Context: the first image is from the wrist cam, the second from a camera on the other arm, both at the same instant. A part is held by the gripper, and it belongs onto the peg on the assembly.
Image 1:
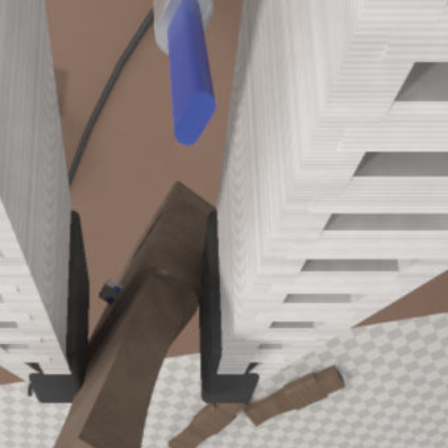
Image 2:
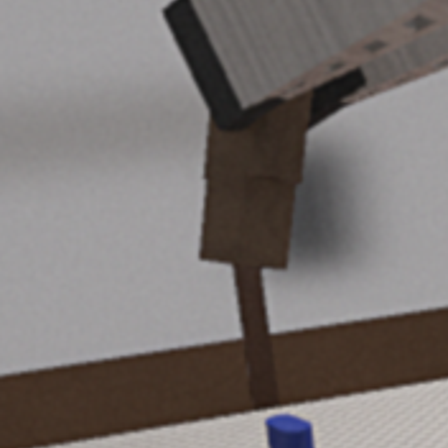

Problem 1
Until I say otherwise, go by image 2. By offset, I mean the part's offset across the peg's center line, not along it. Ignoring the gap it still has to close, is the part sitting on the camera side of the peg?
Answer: No
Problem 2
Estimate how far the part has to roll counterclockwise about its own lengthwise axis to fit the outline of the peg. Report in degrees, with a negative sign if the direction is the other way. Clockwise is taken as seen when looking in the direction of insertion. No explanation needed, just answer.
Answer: 1
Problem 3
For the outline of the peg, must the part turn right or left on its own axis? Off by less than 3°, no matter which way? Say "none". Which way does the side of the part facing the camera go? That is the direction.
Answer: none
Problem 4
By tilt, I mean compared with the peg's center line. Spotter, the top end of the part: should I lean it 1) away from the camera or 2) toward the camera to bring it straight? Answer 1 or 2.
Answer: 2
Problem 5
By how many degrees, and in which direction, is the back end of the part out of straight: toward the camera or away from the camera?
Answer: 6°, away from the camera
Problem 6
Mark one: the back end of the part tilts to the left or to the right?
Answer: right
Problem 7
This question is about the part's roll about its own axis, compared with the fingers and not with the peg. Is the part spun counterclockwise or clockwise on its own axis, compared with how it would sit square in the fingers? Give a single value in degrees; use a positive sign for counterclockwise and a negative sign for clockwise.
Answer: -31
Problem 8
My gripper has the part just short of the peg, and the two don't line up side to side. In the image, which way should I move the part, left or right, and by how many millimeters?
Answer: Right, 4 mm
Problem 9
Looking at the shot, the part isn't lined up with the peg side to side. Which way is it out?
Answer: Left
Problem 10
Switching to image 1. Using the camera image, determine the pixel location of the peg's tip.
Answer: (194, 119)
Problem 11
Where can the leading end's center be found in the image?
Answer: (177, 231)
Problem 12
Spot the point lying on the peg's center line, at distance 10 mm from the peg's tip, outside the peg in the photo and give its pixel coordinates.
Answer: (197, 145)
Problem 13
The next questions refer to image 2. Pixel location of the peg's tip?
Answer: (287, 422)
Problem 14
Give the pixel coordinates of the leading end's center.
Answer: (241, 265)
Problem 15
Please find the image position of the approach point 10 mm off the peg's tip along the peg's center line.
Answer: (280, 363)
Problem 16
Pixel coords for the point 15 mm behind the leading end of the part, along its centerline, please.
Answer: (250, 174)
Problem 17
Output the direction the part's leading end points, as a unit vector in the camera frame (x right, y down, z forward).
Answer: [-0.11, 0.99, 0.08]
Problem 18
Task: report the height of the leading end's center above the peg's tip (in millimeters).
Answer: 26
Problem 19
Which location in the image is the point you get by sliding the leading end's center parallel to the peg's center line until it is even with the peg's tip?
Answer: (262, 411)
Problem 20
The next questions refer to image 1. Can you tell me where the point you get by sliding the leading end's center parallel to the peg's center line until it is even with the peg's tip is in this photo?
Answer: (172, 158)
